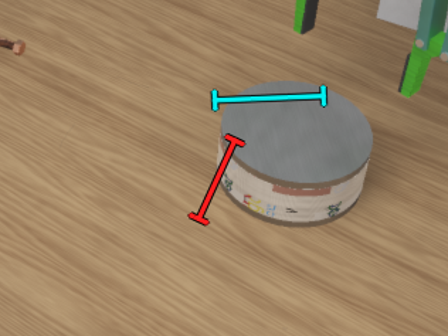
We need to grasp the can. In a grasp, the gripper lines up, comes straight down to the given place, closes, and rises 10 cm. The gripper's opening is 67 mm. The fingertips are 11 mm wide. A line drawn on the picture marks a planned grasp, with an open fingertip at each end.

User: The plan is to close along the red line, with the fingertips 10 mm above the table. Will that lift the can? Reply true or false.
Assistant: false
